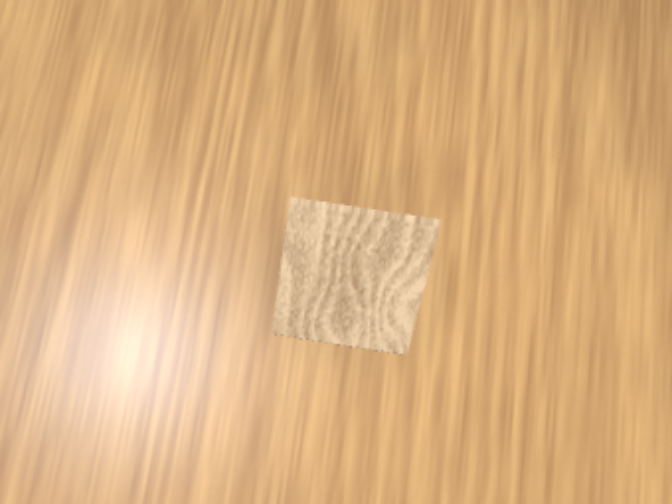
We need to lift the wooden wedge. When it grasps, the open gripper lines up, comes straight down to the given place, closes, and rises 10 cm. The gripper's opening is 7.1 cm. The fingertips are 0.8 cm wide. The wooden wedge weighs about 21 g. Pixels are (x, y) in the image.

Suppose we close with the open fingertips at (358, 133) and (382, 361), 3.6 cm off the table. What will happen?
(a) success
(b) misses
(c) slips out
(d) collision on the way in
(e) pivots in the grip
b
